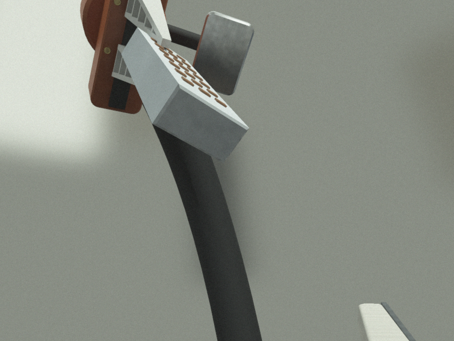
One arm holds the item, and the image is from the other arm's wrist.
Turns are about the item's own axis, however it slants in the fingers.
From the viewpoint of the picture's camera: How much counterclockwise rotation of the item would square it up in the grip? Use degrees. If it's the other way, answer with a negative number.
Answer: 18
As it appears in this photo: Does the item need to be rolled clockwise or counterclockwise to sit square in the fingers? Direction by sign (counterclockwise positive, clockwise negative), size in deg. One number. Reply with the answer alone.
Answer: 18
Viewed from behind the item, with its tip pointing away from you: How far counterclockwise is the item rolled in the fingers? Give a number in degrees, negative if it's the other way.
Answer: 18
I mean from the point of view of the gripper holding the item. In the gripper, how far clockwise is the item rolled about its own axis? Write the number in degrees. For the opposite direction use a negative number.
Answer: -18
